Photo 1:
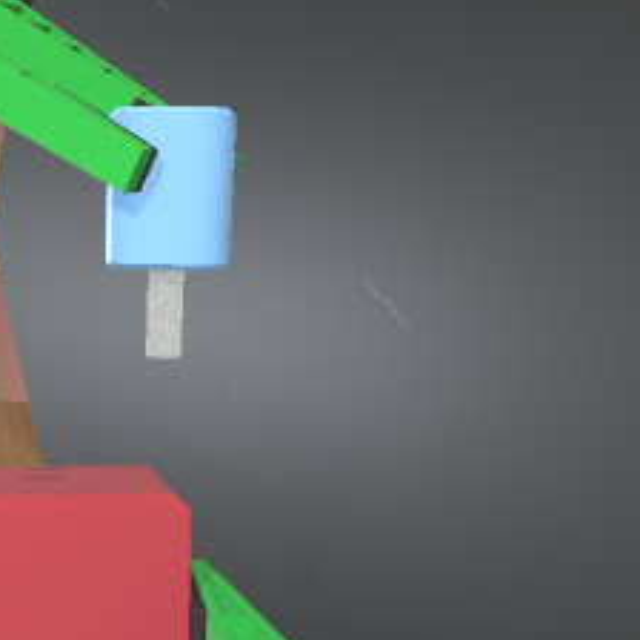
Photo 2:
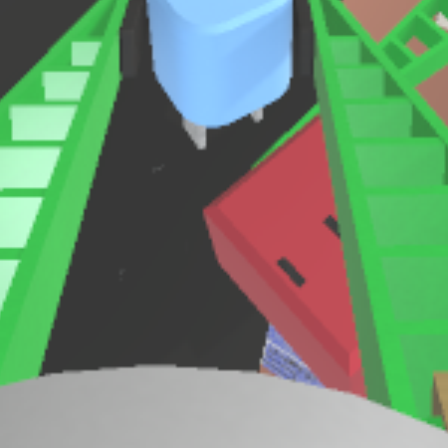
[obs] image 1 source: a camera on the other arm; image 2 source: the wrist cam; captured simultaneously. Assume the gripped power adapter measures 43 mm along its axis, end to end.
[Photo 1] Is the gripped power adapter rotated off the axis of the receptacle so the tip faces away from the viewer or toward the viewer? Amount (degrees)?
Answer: 8° away
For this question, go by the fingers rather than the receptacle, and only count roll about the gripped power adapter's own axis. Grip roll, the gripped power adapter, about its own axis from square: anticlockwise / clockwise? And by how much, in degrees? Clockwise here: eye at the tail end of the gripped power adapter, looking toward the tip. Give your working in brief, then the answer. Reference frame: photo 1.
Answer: Across its tip, its midline runs from (146, 352) to (180, 353)
Square in the fingers, that would run from (149, 351) to (178, 354)
So it's rolled about 30° anticlockwise
Final answer: 30° anticlockwise
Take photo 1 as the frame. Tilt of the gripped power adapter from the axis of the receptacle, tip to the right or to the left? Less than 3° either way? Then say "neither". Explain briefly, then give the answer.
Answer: Tip at (163, 353)
30 mm back along its center line: (169, 187)
If it were straight, that would be at (164, 189)
The difference has a component of 3.4 px to the right
At about 5.46 px/mm, that's 3.4 / 5.46 = 0.6 mm
Its tail end leans asin(0.6 / 30) = 1° that way, so its tip points to the left
Final answer: neither
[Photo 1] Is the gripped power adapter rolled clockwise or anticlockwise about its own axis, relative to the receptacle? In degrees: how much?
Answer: 9° clockwise
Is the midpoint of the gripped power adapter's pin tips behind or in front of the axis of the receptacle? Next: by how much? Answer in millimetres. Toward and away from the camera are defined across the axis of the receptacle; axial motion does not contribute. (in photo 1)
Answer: 3.5 mm behind
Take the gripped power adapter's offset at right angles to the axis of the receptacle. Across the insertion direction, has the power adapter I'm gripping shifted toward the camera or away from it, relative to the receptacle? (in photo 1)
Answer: It has shifted away from the camera.
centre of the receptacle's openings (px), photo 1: (42, 473)
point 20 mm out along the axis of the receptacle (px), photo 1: (41, 366)
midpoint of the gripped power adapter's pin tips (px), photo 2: (223, 123)
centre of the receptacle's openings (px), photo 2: (314, 250)
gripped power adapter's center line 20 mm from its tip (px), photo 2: (221, 59)
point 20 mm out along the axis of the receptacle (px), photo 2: (309, 205)
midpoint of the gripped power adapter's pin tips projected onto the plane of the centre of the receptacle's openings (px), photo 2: (236, 177)
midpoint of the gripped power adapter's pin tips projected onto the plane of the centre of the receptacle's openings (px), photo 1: (162, 470)
